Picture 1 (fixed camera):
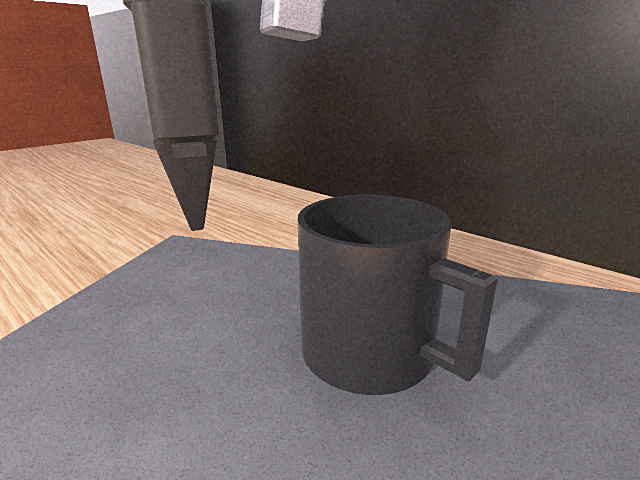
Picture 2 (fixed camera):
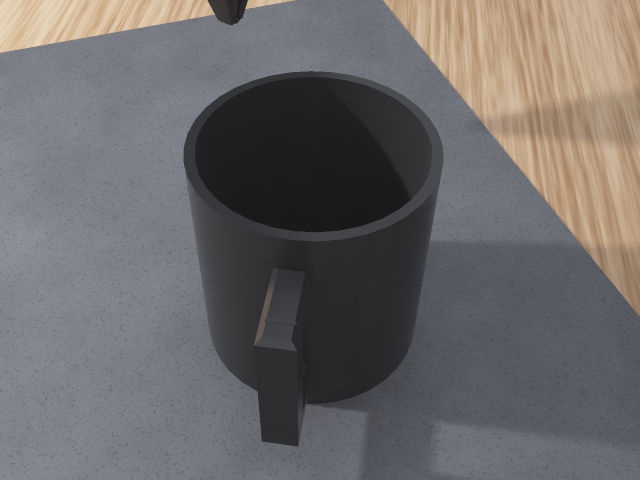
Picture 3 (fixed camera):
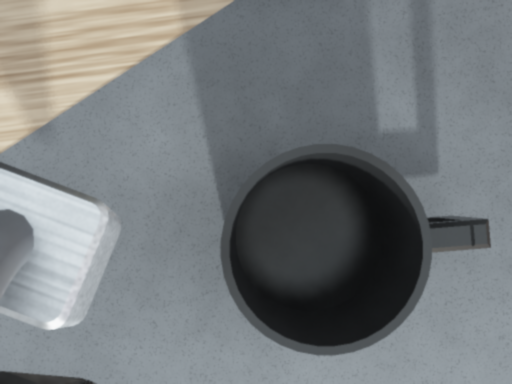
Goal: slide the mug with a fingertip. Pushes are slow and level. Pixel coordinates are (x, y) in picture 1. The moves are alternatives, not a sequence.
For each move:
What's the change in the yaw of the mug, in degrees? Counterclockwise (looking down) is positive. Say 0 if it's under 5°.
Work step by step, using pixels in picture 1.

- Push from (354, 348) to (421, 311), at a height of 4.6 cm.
Center of mass: (377, 299)
Looking along the push, its line passes 3.2 cm right of the center of mass.
Pushing on the right turns it counterclockwise.
Answer: 31

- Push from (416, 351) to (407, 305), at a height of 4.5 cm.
Center of mass: (377, 299)
Looking along the push, its line passes 1.5 cm right of the center of mass.
Pushing on the right turns it counterclockwise.
Answer: 11
